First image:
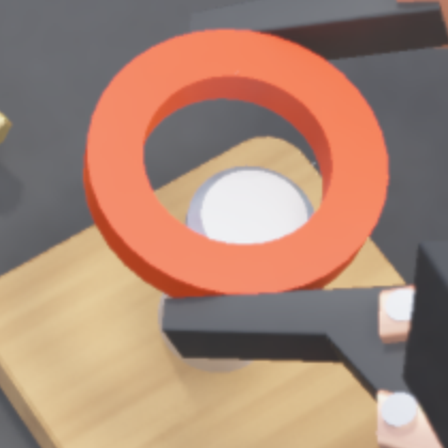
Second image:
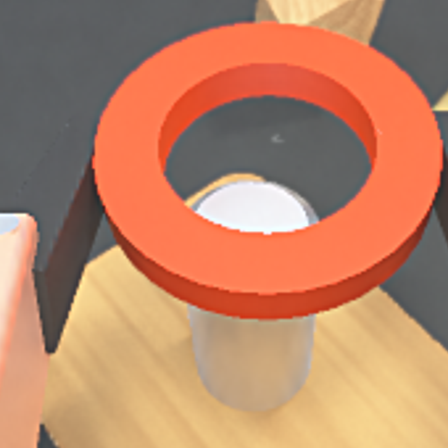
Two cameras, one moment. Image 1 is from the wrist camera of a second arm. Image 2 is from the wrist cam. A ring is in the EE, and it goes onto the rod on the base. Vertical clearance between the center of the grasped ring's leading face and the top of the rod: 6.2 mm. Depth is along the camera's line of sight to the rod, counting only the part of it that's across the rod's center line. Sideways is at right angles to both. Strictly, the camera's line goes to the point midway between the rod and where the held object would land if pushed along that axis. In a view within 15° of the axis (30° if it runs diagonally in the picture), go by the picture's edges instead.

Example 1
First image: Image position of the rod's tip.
(254, 216)
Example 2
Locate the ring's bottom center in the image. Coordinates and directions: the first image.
(229, 178)
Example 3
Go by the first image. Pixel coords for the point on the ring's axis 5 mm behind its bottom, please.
(235, 162)
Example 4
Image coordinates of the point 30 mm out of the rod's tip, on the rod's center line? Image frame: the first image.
(293, 115)
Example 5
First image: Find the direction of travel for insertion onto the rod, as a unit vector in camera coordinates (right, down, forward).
[0.00, 0.40, 0.92]
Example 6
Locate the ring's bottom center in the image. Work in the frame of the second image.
(267, 172)
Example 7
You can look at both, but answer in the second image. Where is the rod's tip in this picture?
(249, 229)
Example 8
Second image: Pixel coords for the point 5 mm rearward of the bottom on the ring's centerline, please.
(267, 148)
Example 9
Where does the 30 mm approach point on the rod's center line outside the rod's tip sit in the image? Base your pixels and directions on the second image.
(245, 74)
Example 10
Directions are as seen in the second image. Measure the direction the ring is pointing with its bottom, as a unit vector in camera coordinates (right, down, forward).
[0.01, 0.62, 0.78]
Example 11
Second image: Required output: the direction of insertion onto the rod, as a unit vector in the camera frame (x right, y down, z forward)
[0.00, 0.63, 0.78]
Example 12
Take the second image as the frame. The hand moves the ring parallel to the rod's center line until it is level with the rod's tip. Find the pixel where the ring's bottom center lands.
(267, 199)
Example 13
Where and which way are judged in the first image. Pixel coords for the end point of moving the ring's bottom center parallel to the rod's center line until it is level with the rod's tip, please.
(222, 198)
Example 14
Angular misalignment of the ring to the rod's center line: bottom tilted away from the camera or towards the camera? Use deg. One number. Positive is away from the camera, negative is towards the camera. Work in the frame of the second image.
1
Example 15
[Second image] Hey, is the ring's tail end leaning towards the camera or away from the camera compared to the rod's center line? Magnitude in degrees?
towards, 1°
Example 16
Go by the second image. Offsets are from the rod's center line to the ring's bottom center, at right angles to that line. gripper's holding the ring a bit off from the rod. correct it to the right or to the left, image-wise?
to the left
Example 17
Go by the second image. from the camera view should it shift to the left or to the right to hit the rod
to the left
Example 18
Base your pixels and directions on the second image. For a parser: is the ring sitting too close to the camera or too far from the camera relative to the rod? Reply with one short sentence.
It is too far from the camera.
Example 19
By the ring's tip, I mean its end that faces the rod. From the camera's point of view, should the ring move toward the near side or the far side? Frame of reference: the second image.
Toward the near side.
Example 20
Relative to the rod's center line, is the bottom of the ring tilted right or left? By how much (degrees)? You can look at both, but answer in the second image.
right, 1°
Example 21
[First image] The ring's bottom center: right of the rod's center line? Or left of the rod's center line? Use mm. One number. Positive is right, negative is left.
-5.5
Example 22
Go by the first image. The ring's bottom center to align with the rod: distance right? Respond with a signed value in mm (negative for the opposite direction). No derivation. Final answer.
5.5
